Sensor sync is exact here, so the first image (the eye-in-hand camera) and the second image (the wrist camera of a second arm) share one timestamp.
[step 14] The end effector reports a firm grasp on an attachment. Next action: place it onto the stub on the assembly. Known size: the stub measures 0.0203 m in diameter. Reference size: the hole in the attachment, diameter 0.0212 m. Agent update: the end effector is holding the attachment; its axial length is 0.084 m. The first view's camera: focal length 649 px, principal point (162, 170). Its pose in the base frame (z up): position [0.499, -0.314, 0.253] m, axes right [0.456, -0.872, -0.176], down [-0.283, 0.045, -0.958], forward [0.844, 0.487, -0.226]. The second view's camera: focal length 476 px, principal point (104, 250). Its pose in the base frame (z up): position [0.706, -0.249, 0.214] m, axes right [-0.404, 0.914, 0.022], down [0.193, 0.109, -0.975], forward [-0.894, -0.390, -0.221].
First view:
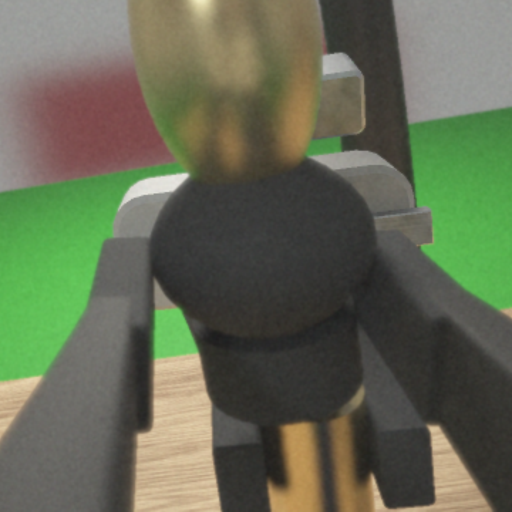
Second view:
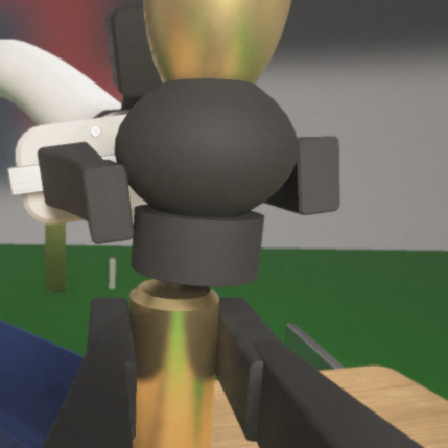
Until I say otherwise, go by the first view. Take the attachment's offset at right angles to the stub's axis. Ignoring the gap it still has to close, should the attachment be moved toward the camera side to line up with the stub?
No
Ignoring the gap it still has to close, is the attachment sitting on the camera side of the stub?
Yes
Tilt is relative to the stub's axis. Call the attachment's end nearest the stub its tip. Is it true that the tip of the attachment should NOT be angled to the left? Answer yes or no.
no
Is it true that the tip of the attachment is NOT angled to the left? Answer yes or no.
yes
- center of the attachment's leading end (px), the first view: (282, 377)
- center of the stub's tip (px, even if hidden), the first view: (307, 381)
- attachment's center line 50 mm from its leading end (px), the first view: (237, 113)
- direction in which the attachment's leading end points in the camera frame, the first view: [0.19, 0.95, 0.23]
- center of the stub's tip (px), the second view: (174, 287)
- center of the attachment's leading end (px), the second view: (192, 269)
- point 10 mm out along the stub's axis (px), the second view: (175, 244)
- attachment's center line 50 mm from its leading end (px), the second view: (212, 39)
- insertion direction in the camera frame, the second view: [0.00, 0.98, 0.22]
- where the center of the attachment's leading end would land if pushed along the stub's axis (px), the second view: (192, 283)
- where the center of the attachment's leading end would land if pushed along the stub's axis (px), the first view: (285, 393)
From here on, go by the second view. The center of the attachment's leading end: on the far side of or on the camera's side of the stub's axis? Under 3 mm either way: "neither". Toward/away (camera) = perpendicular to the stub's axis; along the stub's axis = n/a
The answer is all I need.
far side
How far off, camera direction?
4.1 mm too far from the camera.
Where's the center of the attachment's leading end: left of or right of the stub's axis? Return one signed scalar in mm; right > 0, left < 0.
4.1
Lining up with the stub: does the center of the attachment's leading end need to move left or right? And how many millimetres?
left, 4.1 mm
